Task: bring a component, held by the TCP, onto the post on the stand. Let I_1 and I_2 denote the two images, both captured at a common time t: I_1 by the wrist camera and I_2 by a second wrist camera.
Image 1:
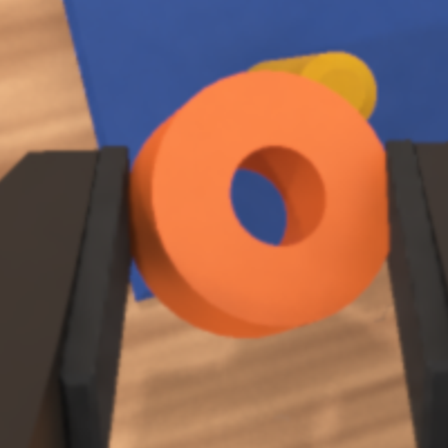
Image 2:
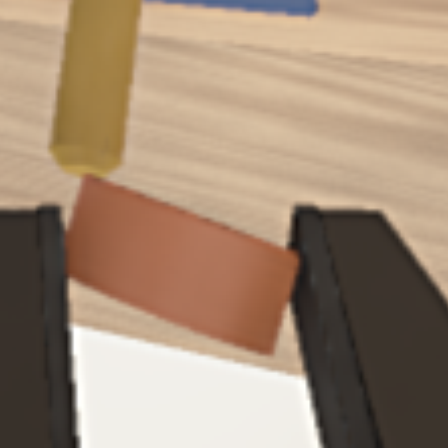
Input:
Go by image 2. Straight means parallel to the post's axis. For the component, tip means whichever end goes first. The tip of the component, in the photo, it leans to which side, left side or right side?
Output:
right
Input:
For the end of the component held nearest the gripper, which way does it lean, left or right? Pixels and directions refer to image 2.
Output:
left
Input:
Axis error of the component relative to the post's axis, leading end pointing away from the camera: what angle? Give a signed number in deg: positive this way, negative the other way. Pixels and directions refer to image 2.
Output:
-14.1
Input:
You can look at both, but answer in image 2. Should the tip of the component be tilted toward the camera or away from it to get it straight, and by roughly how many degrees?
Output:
Away from the camera, 14.1°
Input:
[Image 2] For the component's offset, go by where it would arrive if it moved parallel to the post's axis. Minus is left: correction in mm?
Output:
-10.3 mm
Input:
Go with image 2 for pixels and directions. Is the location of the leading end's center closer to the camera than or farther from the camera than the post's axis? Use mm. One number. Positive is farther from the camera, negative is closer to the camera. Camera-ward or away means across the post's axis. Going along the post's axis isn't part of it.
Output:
-9.4
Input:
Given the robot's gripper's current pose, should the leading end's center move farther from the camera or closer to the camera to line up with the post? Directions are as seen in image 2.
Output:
Farther
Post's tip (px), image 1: [340, 93]
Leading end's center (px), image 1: [241, 216]
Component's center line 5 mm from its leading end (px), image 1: [262, 204]
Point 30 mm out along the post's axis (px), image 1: [445, 91]
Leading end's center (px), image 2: [190, 212]
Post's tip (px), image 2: [83, 172]
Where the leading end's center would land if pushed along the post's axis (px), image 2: [195, 164]
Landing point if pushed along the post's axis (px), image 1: [233, 212]
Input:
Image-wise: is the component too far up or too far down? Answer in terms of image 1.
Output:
Too far down
